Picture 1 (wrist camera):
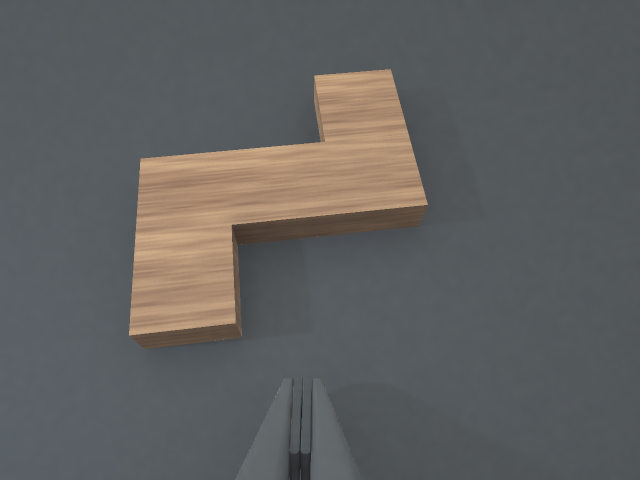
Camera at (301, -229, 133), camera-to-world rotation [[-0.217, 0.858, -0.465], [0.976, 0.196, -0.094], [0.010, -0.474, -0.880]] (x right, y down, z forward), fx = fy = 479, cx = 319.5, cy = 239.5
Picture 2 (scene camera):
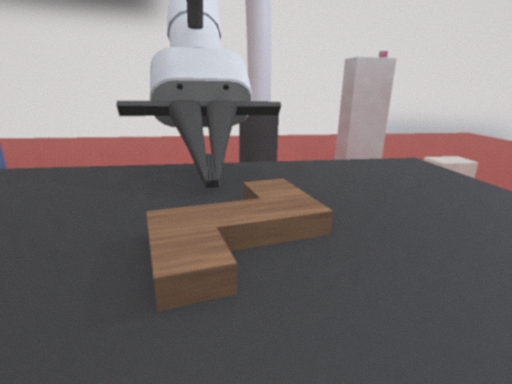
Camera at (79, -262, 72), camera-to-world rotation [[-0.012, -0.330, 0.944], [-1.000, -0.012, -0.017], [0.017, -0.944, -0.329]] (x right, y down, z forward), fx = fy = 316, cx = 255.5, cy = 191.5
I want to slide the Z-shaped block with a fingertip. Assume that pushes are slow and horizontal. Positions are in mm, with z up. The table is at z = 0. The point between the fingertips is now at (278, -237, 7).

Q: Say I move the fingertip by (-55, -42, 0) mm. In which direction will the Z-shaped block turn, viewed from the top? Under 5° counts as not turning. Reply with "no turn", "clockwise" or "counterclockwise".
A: clockwise

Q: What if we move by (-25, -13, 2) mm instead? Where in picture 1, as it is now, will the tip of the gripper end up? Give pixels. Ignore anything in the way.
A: (280, 286)
